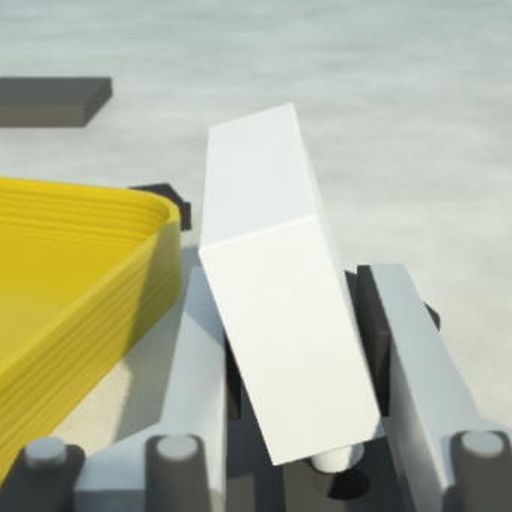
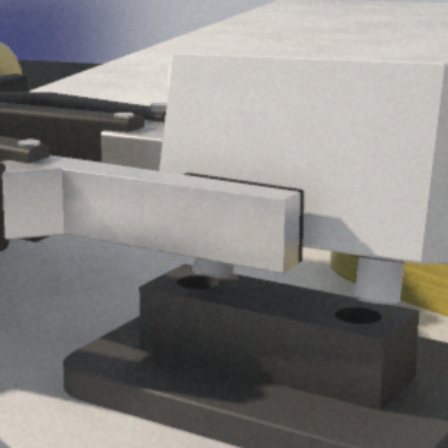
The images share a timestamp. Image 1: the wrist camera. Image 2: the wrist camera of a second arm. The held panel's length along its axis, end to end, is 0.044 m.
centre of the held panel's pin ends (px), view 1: (328, 394)
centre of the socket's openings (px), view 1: (330, 419)
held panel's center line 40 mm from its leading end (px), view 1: (260, 188)
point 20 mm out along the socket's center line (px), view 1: (331, 311)
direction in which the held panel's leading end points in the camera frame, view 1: [0.30, 0.92, 0.26]
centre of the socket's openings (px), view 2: (274, 298)
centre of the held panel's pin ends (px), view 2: (290, 288)
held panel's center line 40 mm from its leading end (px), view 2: (315, 86)
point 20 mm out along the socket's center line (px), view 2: (276, 201)
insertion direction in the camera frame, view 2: [0.02, 0.96, 0.27]
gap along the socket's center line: 2.7 mm
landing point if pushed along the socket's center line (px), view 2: (290, 301)
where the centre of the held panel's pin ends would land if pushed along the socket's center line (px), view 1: (328, 408)

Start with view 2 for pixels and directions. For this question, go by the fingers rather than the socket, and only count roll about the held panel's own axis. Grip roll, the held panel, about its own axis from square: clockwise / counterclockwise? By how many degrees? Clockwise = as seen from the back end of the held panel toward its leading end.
0°

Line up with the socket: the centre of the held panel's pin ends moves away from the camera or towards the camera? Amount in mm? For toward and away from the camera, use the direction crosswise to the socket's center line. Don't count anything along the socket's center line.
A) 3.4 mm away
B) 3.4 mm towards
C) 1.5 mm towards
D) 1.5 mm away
D

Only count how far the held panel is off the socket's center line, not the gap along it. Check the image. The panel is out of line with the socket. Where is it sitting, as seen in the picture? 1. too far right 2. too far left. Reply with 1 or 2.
1

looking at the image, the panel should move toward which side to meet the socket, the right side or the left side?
the left side

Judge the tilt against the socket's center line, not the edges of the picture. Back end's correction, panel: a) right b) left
b

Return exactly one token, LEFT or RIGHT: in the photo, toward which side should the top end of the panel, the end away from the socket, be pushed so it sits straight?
LEFT

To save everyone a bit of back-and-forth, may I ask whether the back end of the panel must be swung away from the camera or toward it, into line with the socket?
Toward

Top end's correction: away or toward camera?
toward
